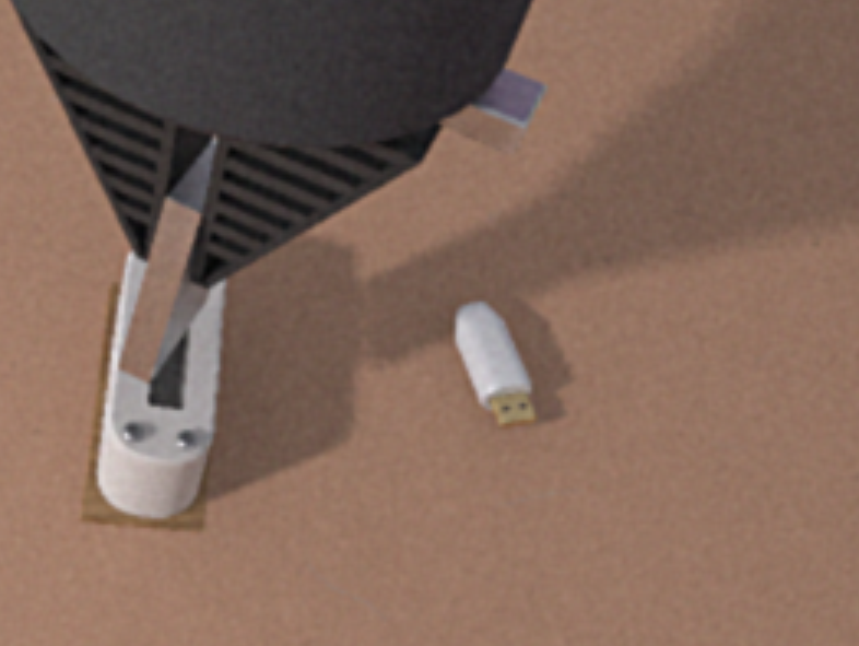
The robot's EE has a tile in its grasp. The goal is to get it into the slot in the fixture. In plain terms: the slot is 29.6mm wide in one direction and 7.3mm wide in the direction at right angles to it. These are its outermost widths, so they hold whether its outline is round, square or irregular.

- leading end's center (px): (162, 335)
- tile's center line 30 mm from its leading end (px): (200, 212)
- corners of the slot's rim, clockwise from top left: (159, 289), (194, 294), (184, 410), (147, 405)
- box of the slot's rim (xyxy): [147, 289, 194, 410]
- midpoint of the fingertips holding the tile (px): (189, 247)
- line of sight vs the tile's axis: 50 degrees
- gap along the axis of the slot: 7.9 mm
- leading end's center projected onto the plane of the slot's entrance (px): (157, 360)
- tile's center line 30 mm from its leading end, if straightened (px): (186, 229)
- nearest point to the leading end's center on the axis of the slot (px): (177, 323)
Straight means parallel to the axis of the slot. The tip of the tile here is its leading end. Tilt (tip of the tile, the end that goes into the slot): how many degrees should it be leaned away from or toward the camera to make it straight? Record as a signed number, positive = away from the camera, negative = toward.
10°
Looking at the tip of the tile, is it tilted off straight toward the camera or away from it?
Toward
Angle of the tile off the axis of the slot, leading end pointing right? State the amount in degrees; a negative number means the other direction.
-3
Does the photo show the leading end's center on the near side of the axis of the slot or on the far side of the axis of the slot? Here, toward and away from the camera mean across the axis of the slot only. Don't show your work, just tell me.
near side
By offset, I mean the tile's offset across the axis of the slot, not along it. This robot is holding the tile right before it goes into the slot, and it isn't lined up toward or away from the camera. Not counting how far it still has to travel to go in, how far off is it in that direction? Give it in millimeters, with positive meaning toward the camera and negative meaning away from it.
+3.6 mm
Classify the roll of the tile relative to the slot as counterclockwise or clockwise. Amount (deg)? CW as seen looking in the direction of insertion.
clockwise, 21 degrees
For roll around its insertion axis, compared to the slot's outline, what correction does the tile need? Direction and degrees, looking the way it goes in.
Counterclockwise 21°
